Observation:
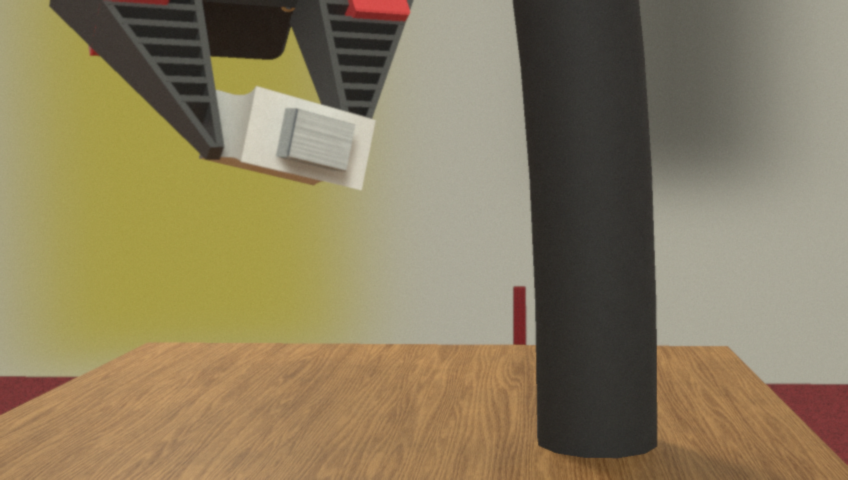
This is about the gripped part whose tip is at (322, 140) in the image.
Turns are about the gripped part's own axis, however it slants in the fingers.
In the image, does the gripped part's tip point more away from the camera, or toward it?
toward
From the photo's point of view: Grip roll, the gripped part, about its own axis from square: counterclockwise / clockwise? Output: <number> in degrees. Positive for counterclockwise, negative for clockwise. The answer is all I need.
-12
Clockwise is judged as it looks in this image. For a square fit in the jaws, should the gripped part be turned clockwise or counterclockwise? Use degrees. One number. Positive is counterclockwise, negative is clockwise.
12
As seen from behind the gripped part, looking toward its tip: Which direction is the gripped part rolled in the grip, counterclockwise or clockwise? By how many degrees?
counterclockwise, 12°
